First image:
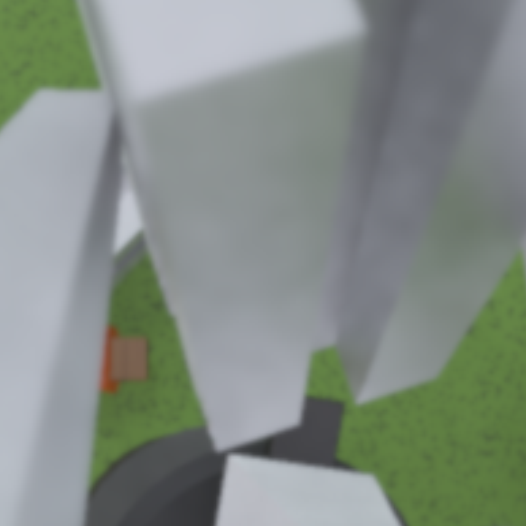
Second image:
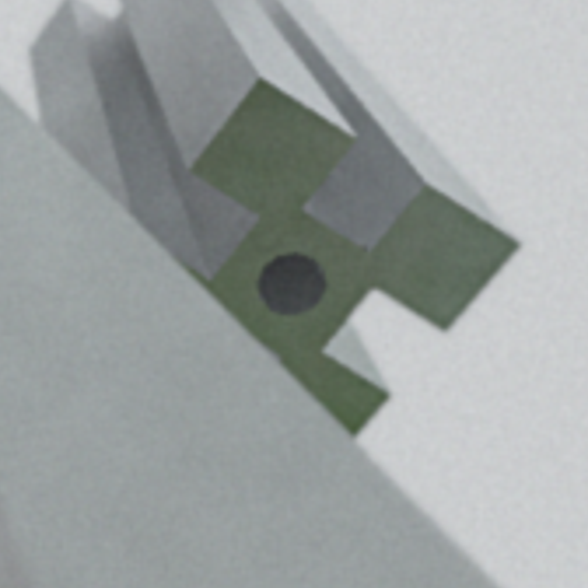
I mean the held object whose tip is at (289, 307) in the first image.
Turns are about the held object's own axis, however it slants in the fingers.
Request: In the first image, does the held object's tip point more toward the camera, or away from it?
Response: away
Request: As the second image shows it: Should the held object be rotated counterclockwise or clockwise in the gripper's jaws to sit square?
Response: counterclockwise
